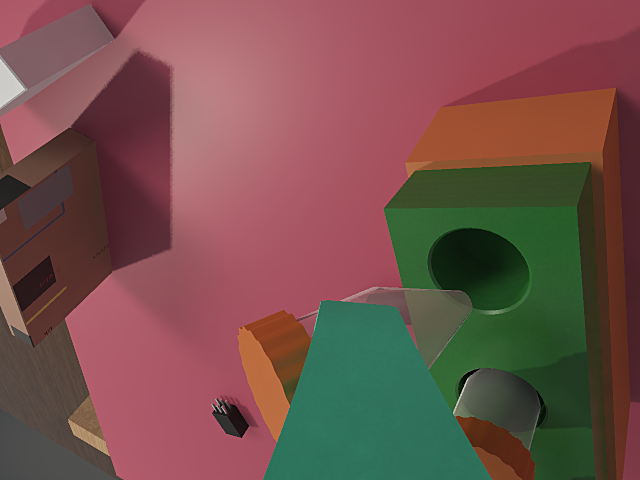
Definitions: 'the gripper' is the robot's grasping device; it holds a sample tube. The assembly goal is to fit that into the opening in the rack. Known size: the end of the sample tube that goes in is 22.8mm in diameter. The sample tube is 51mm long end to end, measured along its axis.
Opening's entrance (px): [477, 272]
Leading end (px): [463, 302]
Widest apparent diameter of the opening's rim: 102 px
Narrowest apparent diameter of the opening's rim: 77 px
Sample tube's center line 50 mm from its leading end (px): [270, 392]
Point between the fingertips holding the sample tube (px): [345, 335]
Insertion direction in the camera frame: [0.47, -0.52, 0.71]
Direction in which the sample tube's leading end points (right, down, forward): [0.86, -0.32, 0.39]
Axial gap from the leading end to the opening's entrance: 19.0 mm
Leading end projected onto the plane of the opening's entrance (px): [485, 258]

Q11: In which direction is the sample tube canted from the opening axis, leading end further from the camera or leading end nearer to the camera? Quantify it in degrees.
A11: Nearer, 8°

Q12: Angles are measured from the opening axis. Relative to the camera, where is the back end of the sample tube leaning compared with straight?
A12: Away from the camera

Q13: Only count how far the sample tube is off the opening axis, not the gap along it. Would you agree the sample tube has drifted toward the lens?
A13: Yes

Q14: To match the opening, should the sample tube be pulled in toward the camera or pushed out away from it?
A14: Pushed out

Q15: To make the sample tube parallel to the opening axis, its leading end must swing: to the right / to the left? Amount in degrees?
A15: Left, 31°

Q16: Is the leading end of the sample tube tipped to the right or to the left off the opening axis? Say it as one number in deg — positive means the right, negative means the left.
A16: 31
